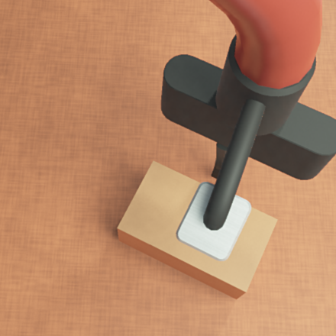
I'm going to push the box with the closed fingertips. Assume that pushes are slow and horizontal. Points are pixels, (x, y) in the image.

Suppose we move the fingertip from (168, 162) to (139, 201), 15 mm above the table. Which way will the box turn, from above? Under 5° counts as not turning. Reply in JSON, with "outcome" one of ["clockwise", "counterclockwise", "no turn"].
{"outcome": "counterclockwise"}
